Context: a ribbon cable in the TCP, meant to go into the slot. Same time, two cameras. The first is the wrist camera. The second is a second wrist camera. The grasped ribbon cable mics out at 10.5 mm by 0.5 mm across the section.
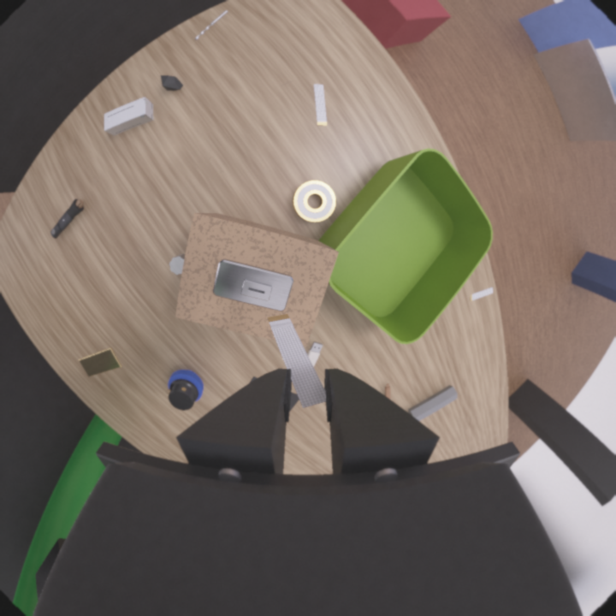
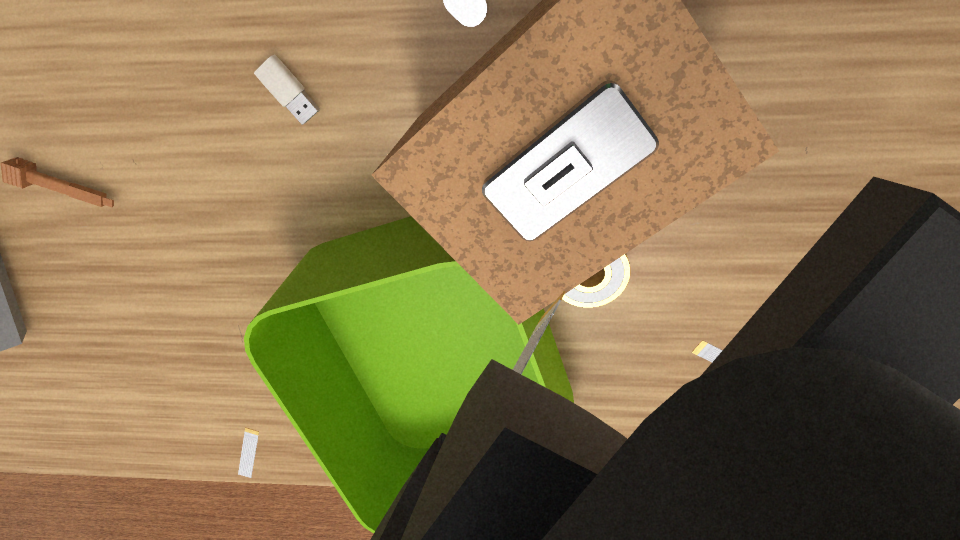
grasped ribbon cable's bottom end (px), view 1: [277, 315]
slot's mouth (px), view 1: [256, 290]
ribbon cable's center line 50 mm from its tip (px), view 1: [312, 394]
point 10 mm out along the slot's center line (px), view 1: [256, 295]
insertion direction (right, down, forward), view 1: [-0.16, -0.35, 0.92]
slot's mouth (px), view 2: [558, 176]
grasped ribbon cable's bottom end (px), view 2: [553, 304]
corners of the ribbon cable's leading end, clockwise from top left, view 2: [564, 290], [565, 291], [543, 318], [541, 316]
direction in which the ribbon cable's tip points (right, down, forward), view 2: [0.39, -0.47, 0.79]
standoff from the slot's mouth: 5.95 cm
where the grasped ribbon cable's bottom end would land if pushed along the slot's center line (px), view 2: [547, 211]
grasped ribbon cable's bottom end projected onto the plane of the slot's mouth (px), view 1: [273, 284]

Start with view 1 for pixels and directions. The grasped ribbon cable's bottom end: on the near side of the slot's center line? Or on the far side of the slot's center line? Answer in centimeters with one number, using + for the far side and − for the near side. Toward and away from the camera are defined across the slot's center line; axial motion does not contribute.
-0.44

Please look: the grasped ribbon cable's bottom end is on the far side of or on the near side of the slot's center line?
near side

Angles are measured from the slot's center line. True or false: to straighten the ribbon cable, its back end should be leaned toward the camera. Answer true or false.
true

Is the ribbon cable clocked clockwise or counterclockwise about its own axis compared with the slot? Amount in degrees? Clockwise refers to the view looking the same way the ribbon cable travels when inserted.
counterclockwise, 19°

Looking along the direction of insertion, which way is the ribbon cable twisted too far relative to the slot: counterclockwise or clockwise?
counterclockwise

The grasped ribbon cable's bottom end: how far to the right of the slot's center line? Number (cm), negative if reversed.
1.21

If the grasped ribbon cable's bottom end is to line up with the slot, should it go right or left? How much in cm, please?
left, 1.21 cm

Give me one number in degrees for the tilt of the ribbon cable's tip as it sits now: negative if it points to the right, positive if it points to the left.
+11°

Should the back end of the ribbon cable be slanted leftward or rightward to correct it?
It should be slanted leftward.
